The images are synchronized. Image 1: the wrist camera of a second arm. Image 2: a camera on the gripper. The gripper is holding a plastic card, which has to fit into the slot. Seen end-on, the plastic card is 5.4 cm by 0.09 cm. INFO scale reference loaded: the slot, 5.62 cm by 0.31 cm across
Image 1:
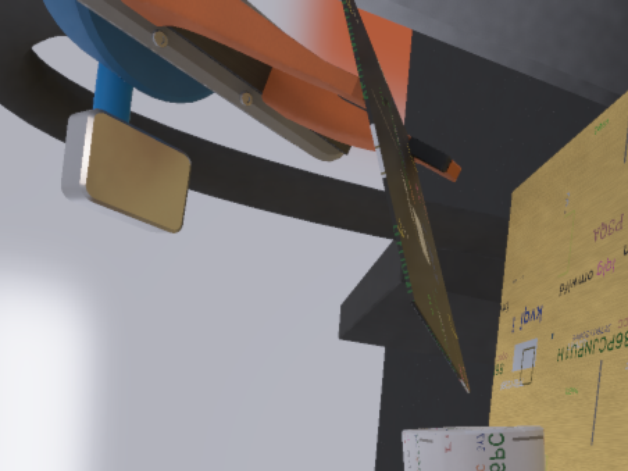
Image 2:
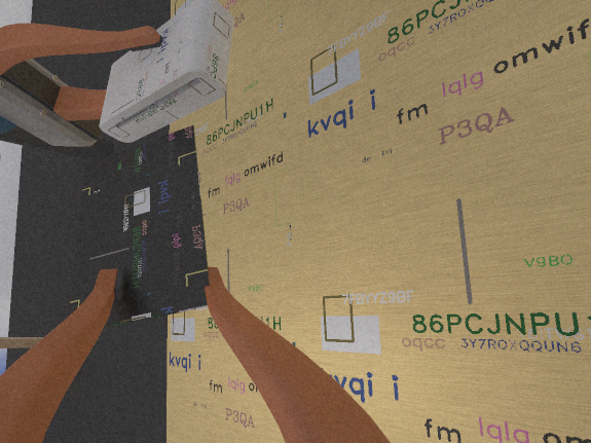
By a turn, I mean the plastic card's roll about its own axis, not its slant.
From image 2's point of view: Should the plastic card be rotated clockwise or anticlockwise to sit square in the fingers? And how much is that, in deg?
Clockwise, 23.2°
